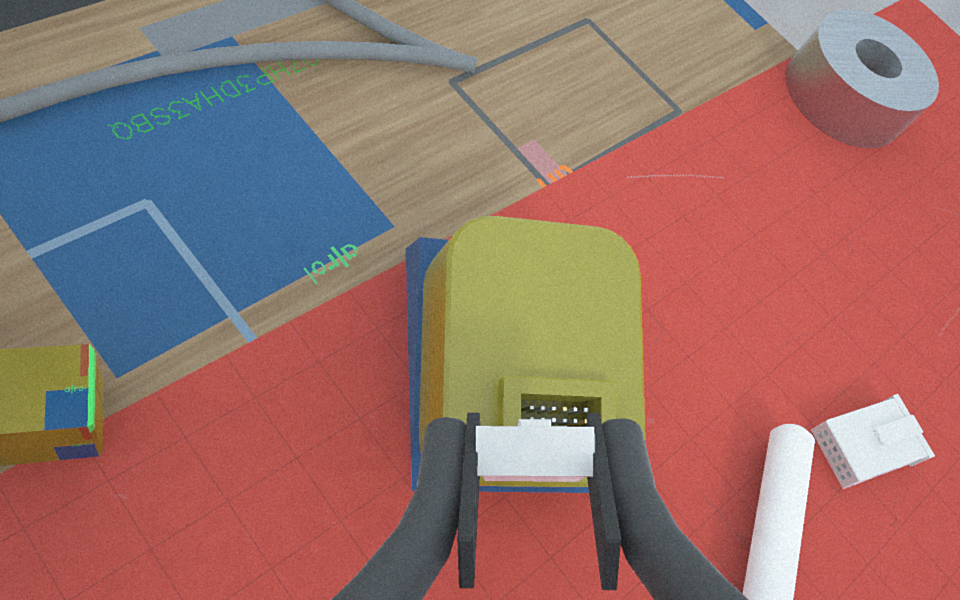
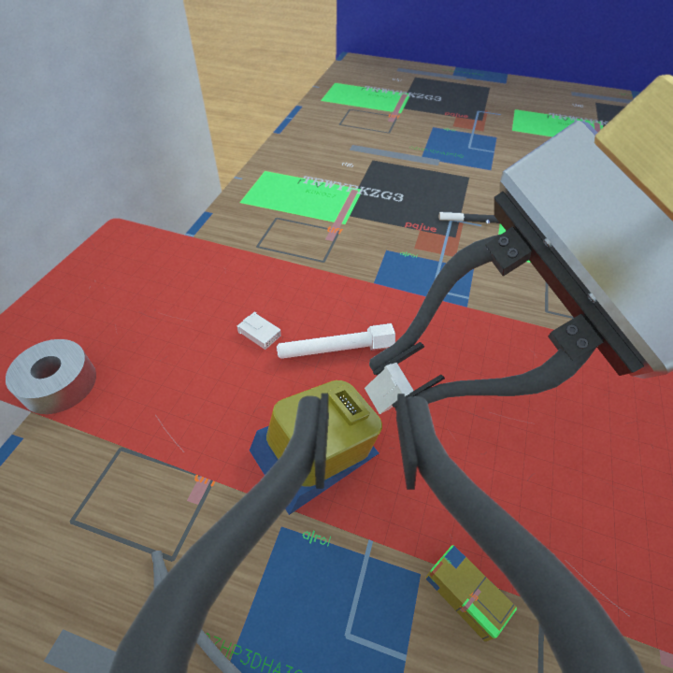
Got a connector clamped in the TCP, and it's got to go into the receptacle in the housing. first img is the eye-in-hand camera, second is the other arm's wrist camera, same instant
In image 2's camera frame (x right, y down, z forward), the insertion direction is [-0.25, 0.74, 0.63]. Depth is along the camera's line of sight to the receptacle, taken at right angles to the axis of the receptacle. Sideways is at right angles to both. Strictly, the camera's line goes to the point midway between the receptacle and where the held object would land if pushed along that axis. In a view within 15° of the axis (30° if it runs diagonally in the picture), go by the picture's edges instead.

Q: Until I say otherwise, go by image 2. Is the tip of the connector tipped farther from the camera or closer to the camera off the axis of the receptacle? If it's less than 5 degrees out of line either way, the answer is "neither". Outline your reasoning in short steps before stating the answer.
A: Tip at x=376, y=399
20 mm back along its center line: x=392, y=385
If it were straight, that would be at x=387, y=376
The difference has a component of 4.4 px closer to the camera
At about 1.16 px/mm, that's 4.4 / 1.16 = 3.8 mm
Its back end leans asin(3.8 / 20) = 11° that way, so its tip points farther from the camera
Answer: farther
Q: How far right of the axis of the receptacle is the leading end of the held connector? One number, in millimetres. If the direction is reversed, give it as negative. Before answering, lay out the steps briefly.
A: Tip at x=376, y=399, receptacle at x=348, y=402
Gap along the axis ≈ 9.2 mm
Pushed straight in, it lands at x=371, y=408
Its miss has a component of 23.6 px right
Scale that way ≈ 1.64 px/mm
Offset = 23.6 / 1.64 = 14.4 mm
Answer: +14.4
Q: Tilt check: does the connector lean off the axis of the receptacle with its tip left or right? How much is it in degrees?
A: left, 14 degrees
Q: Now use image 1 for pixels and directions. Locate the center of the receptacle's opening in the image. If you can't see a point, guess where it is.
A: x=561, y=413
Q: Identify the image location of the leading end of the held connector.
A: x=530, y=461
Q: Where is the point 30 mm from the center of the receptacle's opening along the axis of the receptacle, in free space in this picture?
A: x=622, y=400
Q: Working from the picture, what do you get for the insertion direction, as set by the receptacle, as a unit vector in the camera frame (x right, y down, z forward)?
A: [-0.27, 0.20, 0.94]
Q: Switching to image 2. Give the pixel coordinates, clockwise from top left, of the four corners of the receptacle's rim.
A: x=334, y=393, x=344, y=389, x=362, y=411, x=352, y=415
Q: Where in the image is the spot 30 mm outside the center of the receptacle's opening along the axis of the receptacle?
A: x=362, y=368
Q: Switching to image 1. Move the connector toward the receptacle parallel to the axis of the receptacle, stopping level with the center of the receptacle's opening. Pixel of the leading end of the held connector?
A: x=516, y=463
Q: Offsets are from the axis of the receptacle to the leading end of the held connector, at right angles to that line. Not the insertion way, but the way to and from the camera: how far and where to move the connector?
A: 12.0 mm farther from the camera
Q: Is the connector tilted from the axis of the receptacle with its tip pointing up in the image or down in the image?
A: down
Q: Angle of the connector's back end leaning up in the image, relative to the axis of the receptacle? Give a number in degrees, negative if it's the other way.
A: +5
